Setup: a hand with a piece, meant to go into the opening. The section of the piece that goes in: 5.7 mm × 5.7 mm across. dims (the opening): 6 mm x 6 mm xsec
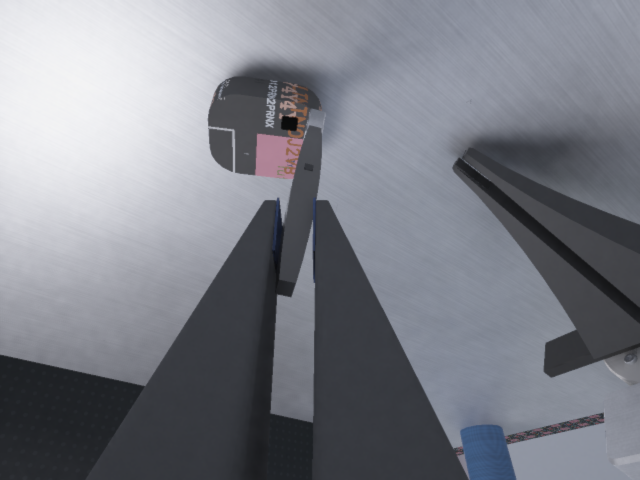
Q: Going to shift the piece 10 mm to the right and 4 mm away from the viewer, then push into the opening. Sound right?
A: Not yet. That move goes the wrong way. Swing the piece's tail end 6° to the right, pivoting on its tip. Twist it 4° anticlockwise, as seen from its tail end. Move the piece 10 mm to the left and 4 mm away from the viewer. Then guide it straight in.
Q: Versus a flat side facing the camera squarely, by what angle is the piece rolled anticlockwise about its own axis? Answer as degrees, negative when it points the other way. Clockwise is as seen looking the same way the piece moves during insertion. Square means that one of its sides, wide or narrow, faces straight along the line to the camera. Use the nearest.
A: -4
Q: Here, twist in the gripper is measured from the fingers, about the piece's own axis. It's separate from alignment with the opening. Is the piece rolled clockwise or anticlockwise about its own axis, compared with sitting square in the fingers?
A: Clockwise
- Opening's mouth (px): (289, 123)
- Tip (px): (316, 116)
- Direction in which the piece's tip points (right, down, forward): [0.09, -0.75, 0.65]
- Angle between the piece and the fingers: 6°
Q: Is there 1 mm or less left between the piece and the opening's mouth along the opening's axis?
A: Yes
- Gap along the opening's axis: 0 mm
